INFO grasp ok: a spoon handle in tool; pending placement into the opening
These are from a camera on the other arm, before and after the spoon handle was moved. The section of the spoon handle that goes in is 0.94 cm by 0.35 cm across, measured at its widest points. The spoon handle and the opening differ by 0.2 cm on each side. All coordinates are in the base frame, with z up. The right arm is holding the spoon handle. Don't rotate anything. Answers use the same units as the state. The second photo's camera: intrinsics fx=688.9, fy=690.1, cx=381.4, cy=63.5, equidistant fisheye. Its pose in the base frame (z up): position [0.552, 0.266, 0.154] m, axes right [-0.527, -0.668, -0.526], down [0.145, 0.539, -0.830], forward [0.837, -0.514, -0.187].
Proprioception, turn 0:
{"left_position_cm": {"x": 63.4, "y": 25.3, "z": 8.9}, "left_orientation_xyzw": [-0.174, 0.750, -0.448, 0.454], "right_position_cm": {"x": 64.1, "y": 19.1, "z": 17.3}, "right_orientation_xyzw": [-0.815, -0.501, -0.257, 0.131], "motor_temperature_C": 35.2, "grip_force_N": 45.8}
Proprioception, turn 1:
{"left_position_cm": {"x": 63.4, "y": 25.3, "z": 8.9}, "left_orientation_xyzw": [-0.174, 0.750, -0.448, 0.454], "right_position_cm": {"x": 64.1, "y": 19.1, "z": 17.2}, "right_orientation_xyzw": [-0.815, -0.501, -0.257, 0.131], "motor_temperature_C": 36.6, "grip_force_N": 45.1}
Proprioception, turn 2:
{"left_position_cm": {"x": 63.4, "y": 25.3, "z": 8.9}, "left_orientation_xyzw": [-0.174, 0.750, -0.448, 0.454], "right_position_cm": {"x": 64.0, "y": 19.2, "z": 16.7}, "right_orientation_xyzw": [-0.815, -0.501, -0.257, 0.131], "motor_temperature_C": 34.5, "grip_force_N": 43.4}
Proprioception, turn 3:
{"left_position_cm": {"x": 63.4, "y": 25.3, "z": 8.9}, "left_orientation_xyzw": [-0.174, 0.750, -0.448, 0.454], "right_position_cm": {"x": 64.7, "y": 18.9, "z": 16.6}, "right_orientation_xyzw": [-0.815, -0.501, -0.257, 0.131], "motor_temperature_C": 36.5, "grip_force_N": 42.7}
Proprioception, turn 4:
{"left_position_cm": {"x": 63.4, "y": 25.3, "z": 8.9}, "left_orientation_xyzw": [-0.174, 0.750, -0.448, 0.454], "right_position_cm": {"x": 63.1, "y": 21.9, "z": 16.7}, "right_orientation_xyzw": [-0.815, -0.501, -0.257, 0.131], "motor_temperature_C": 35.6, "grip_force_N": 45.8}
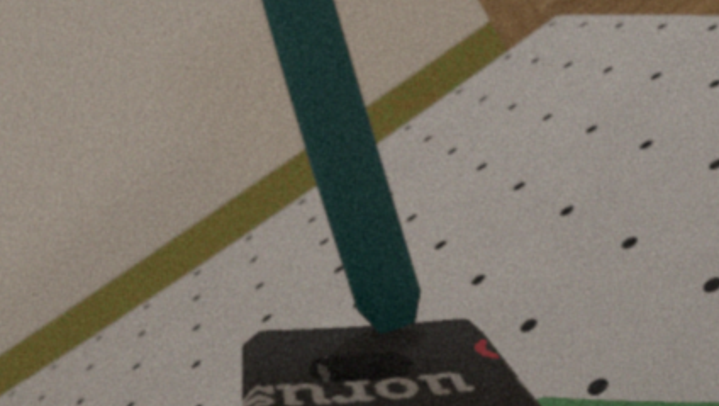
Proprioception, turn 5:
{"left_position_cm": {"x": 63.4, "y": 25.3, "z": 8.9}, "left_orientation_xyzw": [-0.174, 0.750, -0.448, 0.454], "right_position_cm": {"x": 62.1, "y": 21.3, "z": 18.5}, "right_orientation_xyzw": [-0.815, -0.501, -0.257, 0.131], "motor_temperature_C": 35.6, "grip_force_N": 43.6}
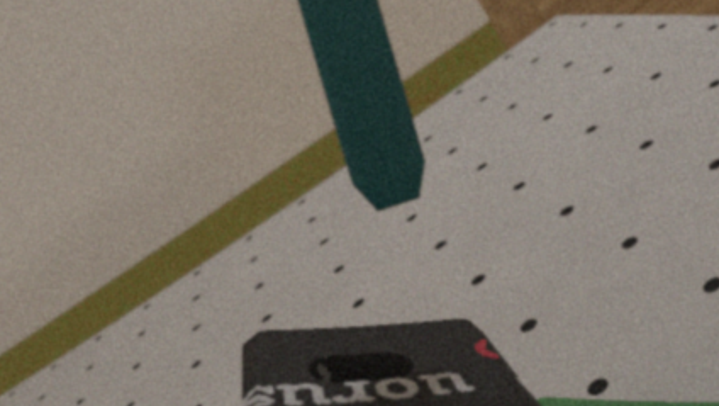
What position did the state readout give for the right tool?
{"x": 62.1, "y": 21.3, "z": 18.5}
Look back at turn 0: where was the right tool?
{"x": 64.1, "y": 19.1, "z": 17.3}
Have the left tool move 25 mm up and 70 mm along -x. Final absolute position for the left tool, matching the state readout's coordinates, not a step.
{"x": 56.4, "y": 25.3, "z": 11.4}
